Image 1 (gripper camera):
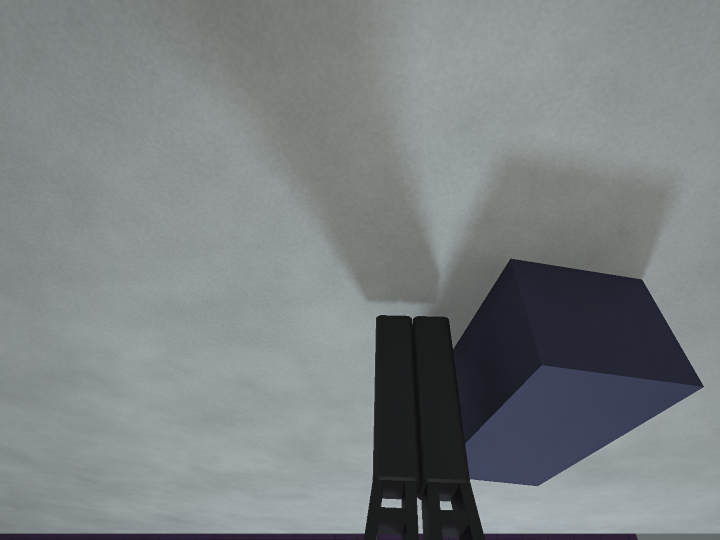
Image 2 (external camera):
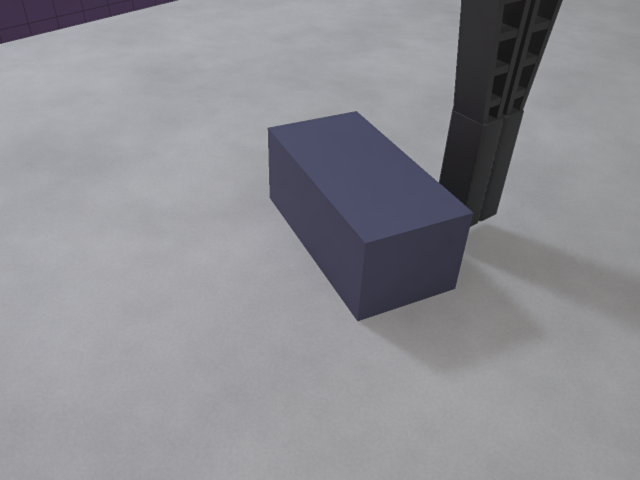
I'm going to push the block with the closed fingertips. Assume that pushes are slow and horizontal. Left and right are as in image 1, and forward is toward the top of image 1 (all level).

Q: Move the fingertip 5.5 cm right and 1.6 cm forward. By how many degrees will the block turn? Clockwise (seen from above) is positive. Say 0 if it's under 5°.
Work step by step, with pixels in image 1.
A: The push goes from (410, 330) to (634, 302).
In image 1, it goes mostly right.
The center of mass is at (526, 388). Projected to the push's height, it's at (521, 369).
The push's line passes above the center of mass.
Pushing right, above the center of mass, turns it clockwise.
Answer: 42
